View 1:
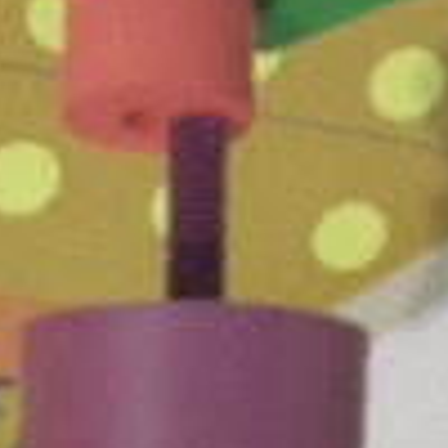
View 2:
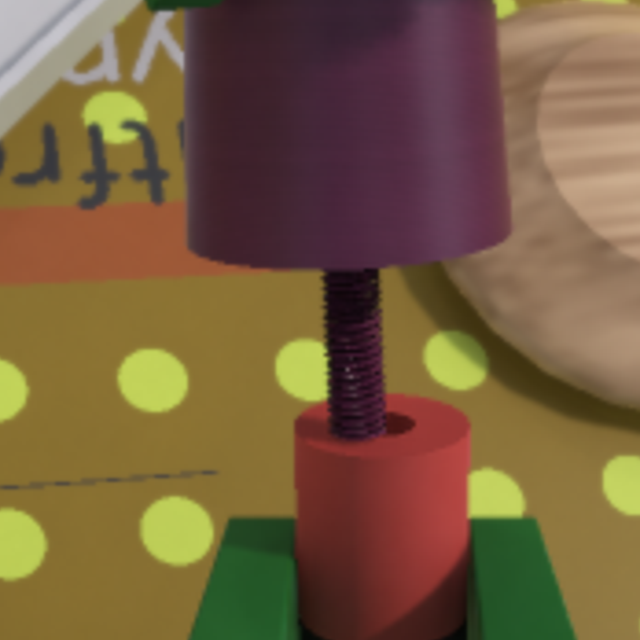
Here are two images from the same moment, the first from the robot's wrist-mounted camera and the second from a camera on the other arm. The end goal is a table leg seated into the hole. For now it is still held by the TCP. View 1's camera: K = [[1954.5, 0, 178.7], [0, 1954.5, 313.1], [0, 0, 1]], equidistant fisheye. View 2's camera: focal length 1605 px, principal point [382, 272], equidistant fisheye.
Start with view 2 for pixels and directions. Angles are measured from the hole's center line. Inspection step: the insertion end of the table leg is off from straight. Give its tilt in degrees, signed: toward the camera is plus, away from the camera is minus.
3°
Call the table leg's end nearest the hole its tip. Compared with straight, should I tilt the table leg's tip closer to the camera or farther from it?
Farther from the camera.
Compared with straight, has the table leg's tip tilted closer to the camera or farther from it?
Closer to the camera.
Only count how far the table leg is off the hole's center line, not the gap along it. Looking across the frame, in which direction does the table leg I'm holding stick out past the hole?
To the left.
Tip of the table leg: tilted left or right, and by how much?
Right by 2°
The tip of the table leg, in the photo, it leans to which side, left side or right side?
right
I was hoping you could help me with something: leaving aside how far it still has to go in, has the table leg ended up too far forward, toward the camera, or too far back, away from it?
forward
